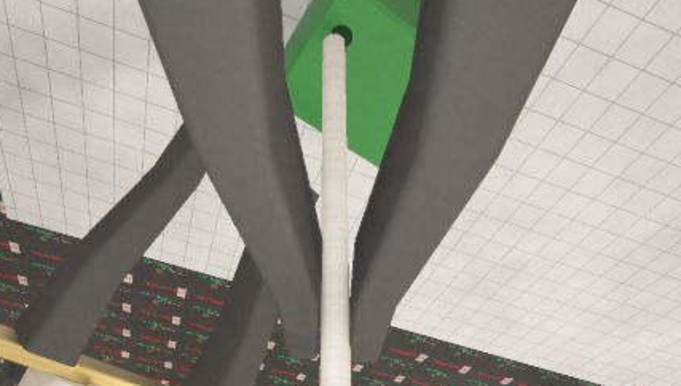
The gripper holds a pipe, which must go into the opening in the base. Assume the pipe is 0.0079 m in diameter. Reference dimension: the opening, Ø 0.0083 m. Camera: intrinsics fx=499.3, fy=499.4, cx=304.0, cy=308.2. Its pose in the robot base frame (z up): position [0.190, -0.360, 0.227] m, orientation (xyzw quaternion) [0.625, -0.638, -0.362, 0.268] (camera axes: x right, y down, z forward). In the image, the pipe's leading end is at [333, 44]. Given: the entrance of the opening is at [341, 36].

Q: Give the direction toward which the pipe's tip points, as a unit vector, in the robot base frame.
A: [0.22, 0.07, -0.97]

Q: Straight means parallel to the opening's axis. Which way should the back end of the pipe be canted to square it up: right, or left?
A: It should be canted left.

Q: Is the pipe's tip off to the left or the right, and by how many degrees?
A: The left, 6°

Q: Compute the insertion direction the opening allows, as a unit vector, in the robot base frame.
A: [0.00, 0.00, -1.00]
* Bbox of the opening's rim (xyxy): [330, 24, 352, 48]

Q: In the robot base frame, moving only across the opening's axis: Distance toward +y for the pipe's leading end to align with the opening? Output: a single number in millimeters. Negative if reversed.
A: -2
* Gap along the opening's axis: 5 mm

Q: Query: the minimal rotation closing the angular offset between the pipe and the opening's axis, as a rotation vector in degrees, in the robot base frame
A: [-4, 12, 0]
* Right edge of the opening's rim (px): [352, 38]
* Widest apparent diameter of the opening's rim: 24 px
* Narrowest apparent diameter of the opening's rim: 23 px
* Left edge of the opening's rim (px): [330, 34]
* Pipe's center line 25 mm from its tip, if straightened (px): [327, 80]
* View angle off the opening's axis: 25°
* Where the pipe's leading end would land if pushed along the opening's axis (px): [334, 38]

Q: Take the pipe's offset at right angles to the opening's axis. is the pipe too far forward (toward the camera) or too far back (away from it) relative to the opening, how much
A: too far back, 1 mm

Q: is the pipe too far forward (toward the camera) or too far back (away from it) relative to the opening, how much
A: too far back, 1 mm
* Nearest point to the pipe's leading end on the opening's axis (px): [340, 42]
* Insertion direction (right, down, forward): [0.11, -0.80, 0.59]

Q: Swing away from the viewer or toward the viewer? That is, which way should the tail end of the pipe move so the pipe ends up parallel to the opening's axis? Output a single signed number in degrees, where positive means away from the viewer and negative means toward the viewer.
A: -12
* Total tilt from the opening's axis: 13°
